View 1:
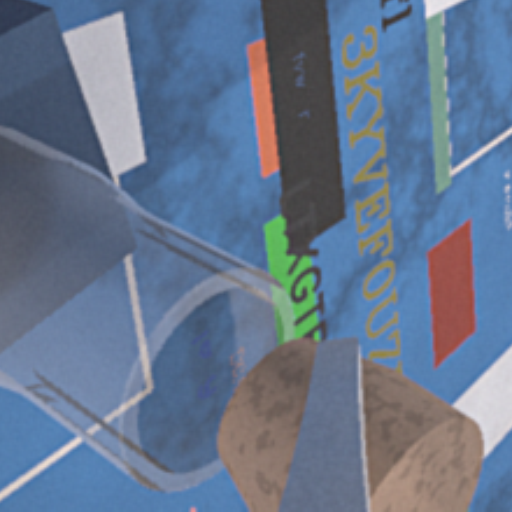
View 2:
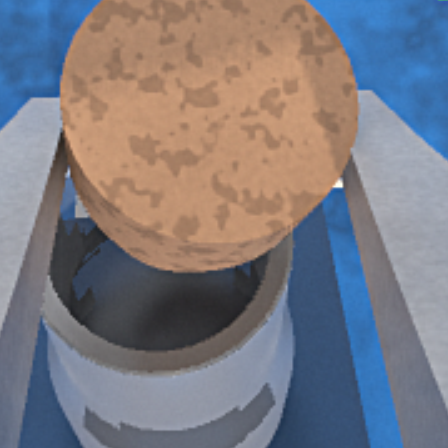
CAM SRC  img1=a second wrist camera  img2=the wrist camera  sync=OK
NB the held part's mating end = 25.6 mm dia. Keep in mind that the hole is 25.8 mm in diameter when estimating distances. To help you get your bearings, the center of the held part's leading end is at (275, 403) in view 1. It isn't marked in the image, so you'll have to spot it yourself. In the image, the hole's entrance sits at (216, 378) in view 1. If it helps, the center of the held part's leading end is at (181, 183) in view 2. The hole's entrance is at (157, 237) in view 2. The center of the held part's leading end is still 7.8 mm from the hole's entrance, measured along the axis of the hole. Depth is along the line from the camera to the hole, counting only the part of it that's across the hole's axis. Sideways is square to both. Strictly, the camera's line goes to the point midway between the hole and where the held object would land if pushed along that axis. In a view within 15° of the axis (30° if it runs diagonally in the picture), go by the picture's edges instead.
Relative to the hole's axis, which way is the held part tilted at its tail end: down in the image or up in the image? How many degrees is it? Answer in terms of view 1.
down, 7°
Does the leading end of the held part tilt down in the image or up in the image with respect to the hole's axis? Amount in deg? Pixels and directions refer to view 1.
up, 7°
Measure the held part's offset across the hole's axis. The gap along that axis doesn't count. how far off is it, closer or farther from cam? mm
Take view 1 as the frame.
farther, 4 mm
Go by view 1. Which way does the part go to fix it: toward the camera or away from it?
Toward the camera, 4 mm.
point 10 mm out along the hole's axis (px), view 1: (265, 408)
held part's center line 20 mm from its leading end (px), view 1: (378, 490)
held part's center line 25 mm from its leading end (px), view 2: (209, 99)
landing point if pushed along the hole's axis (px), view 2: (182, 208)
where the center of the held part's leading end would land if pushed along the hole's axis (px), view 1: (237, 380)
